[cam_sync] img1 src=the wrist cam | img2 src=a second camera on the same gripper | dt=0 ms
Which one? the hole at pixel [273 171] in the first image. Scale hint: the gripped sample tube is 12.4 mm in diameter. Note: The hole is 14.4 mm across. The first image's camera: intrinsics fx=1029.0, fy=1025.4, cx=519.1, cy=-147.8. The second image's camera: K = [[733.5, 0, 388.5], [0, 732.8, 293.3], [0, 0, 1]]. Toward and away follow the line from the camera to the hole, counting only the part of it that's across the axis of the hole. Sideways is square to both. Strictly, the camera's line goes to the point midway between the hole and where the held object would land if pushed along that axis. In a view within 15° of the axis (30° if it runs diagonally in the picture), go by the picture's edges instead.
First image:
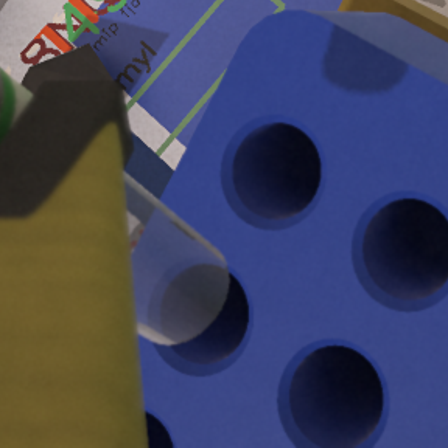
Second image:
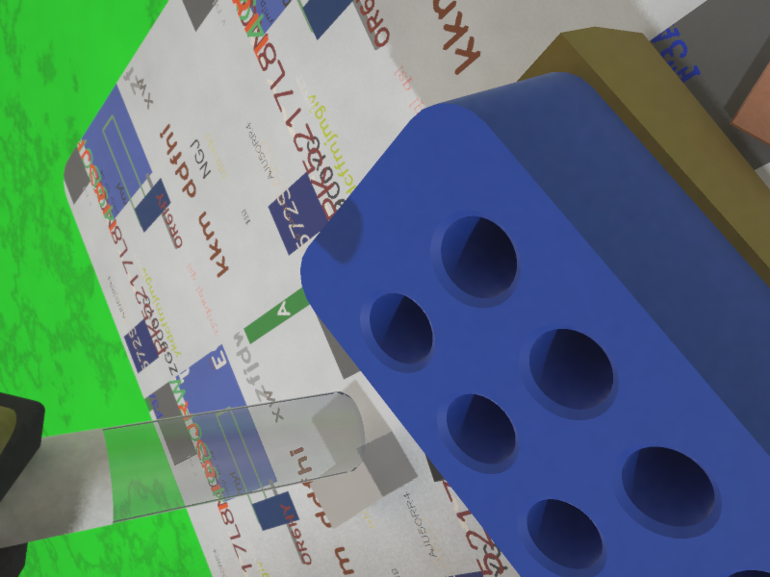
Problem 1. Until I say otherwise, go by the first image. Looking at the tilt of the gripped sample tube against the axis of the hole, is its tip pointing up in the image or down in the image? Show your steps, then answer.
Tip at [183, 292]
10 mm back along its center line: [148, 268]
If it were straight, that would be at [141, 315]
The difference has a component of 39.7 px up in the image
At about 8.96 px/mm, that's 39.7 / 8.96 = 4.4 mm
Its back end leans asin(4.4 / 10) = 26° that way, so its tip points down in the image
Answer: down
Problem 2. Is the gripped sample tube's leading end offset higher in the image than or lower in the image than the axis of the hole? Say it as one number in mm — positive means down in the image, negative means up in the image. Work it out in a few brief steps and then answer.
Tip at [183, 292], hole at [273, 171]
Gap along the axis ≈ 27.8 mm
Pushed straight in, it lands at [273, 245]
Its miss has a component of 67.5 px down in the image
Scale that way ≈ 6.79 px/mm
Offset = 67.5 / 6.79 = 9.9 mm
Answer: 9.9
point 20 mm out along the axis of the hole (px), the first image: [213, 193]
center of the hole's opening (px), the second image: [396, 331]
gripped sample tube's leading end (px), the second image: [349, 430]
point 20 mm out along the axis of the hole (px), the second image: [328, 376]
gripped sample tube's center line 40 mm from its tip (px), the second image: [64, 483]
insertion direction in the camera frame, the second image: [0.57, -0.34, 0.75]
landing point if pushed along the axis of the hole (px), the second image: [443, 357]
